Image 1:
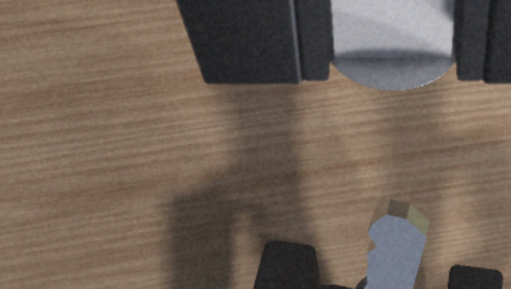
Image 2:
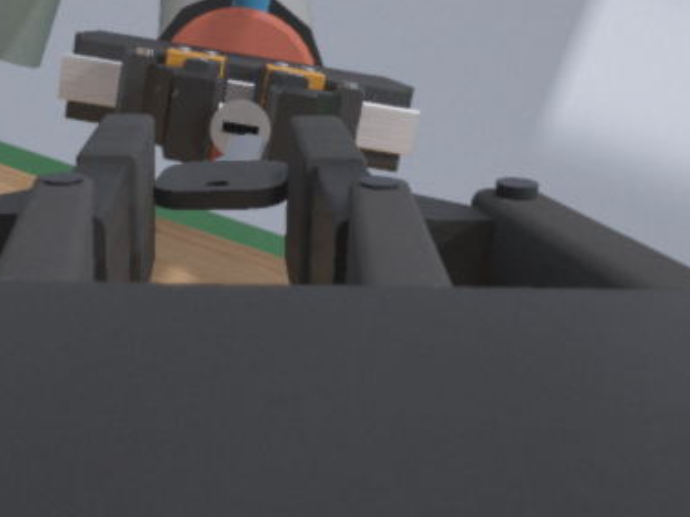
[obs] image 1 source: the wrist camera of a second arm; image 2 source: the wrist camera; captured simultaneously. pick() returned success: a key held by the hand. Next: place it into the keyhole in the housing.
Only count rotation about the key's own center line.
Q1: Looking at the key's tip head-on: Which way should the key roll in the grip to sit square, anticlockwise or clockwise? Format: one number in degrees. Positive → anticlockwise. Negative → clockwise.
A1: 3
